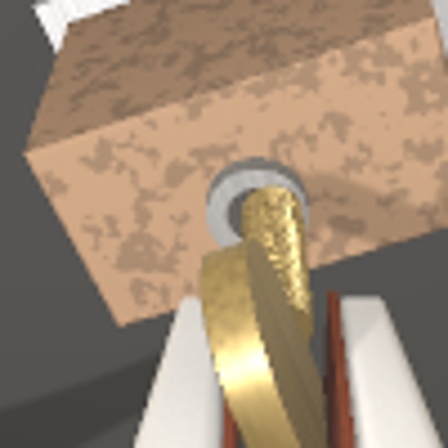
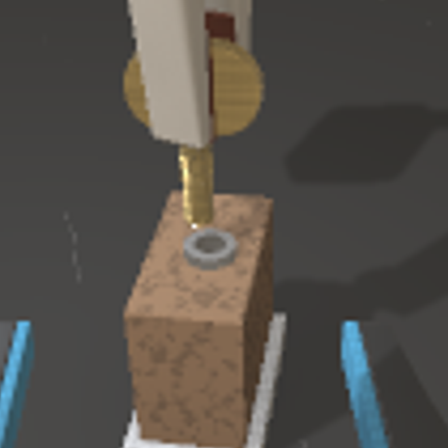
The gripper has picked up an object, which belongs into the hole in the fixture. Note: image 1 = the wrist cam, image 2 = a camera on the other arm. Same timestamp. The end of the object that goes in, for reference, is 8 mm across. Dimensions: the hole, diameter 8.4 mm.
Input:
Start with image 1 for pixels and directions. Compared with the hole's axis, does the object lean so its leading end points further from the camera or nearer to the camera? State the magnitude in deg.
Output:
0°
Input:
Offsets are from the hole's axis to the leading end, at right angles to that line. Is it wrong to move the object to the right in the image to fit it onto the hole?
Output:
Yes
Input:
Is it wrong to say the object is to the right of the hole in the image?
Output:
No
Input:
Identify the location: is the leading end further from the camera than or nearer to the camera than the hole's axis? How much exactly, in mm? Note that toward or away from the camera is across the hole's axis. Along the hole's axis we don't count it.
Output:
3.8 mm nearer
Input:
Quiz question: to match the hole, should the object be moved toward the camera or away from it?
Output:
Away from it
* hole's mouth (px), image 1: (257, 216)
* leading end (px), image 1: (272, 211)
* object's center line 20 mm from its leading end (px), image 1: (276, 299)
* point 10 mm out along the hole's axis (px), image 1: (258, 255)
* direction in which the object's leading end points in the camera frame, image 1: [-0.06, -0.64, 0.76]
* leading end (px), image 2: (199, 218)
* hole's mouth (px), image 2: (209, 244)
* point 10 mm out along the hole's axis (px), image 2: (208, 212)
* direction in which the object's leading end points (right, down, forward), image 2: [0.05, 0.76, 0.65]
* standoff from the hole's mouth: 5.6 mm
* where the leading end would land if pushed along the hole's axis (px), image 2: (200, 236)
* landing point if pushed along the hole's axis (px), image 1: (271, 190)
